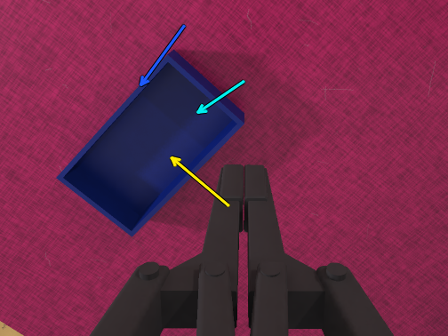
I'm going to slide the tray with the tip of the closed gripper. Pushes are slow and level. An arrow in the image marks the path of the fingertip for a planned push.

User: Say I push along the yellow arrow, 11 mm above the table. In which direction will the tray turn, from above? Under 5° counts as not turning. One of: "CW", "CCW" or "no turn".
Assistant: no turn
